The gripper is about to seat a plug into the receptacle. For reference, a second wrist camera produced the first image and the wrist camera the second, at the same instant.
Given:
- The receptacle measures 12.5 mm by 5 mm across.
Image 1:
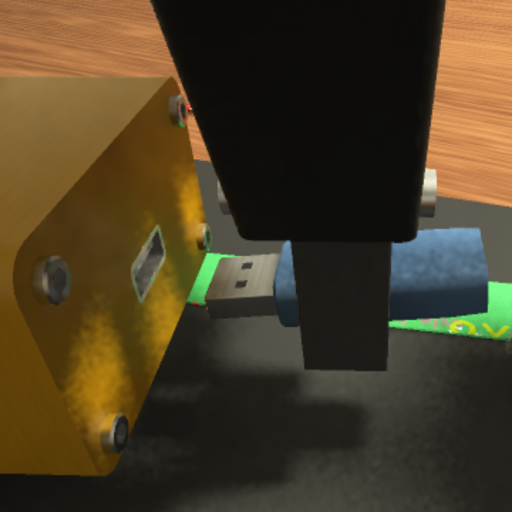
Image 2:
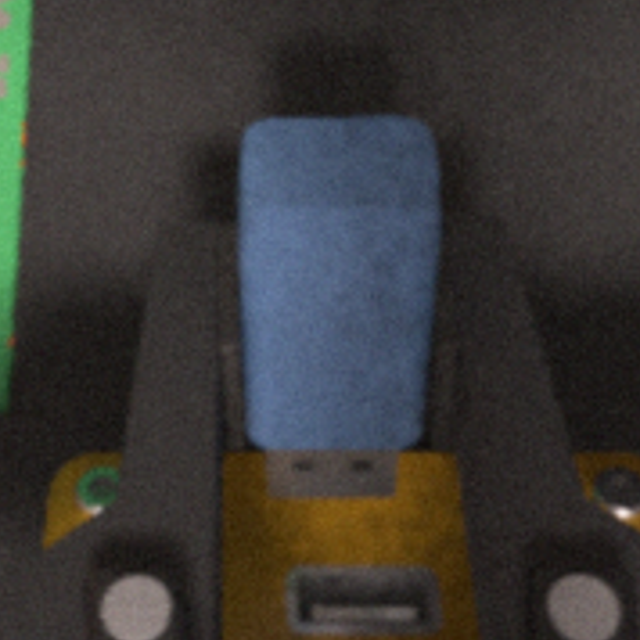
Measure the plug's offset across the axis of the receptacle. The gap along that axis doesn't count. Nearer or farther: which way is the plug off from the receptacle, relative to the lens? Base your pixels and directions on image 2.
Farther

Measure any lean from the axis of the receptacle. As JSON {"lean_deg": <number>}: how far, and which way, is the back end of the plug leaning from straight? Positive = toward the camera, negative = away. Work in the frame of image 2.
{"lean_deg": 6}

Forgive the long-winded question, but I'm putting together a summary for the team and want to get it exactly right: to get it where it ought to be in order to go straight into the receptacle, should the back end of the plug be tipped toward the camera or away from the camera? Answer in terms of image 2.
Away

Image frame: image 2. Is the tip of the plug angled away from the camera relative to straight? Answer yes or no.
yes

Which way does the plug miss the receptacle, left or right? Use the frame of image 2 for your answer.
left

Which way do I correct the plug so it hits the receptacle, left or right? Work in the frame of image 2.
right

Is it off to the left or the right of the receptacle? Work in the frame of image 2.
left
